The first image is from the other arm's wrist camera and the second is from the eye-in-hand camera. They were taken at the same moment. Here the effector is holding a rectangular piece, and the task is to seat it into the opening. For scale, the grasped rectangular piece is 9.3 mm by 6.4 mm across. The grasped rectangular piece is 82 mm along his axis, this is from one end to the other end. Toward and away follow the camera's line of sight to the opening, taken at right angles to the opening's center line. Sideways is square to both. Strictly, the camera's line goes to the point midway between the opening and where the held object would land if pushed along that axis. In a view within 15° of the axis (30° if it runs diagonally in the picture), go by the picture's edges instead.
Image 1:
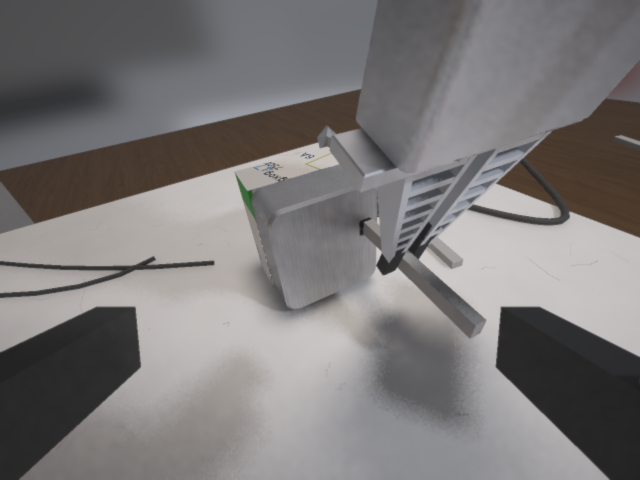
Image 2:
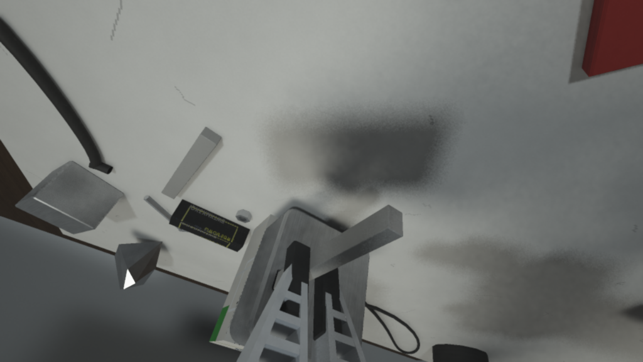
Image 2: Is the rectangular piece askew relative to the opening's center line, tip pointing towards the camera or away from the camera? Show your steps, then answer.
If it were straight, the rectangular piece would be seen about 27° from end-on
It's seen about 29° from end-on
Its tail end leans 29 - 27 = 2° away from the camera, so its tip points towards the camera
Answer: Towards
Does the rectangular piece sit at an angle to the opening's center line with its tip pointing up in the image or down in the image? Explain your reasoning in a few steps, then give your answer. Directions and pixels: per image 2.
Tip at (281, 282)
50 mm back along its center line: (337, 251)
If it were straight, that would be at (336, 259)
The difference has a component of 6.3 px up in the image
At about 2.66 px/mm, that's 6.3 / 2.66 = 2.4 mm
Its tail end leans asin(2.4 / 50) = 3° that way, so its tip points down in the image
Answer: Down
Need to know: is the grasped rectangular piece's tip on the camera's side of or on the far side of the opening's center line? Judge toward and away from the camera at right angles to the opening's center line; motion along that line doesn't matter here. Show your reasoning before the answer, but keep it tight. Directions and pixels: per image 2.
Image 2: tip at (281, 282), opening at (281, 281)
Image 1: tip at (367, 226), opening at (365, 226)
Let g be the gap along the axis, d the offset away from image 2's camera, and s the offset downward in image 2
s ≈ 0.1 mm
In image 2 it looks -0.3 mm out along the axis: 0.45 g + 0.89 d = -0.3
In image 1 it looks 1.0 mm out along the axis: 0.72 g + 0.02 d - 0.69 s = 1.0
Solving: g = 1.5 mm, d = -1.1 mm
Answer: Camera's side
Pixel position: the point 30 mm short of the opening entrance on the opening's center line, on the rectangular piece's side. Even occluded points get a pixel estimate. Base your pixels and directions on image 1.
(396, 253)
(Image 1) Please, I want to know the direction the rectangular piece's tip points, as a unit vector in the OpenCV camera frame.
[-0.45, -0.55, 0.70]
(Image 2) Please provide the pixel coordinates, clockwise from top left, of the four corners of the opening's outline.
(278, 269), (290, 274), (285, 294), (271, 289)
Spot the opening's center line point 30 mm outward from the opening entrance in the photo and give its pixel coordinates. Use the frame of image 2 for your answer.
(310, 269)
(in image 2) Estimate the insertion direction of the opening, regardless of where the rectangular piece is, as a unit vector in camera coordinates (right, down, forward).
[-0.53, 0.45, 0.72]
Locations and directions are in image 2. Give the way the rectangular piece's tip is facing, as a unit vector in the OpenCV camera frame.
[-0.54, 0.49, 0.68]
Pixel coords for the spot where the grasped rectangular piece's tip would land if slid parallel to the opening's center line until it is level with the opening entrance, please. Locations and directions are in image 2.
(279, 282)
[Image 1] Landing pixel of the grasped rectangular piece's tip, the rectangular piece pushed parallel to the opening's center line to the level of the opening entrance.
(366, 225)
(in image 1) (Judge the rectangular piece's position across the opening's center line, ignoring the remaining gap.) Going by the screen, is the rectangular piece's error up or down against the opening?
The error is up on the screen.
